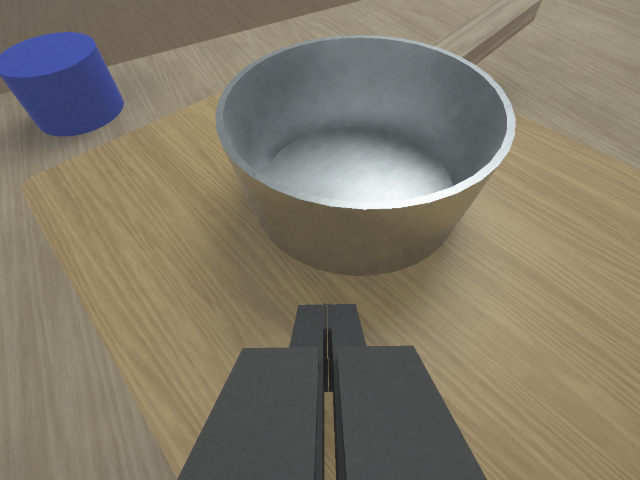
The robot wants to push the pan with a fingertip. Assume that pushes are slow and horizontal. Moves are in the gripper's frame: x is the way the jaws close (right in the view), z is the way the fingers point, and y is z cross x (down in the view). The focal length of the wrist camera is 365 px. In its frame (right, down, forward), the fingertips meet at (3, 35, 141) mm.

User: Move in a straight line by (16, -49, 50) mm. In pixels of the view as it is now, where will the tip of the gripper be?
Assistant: (356, 198)

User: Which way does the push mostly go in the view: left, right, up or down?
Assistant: up

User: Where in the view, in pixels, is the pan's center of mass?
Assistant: (366, 154)

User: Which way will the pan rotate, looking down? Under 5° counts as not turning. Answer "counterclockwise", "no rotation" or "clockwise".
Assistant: no rotation
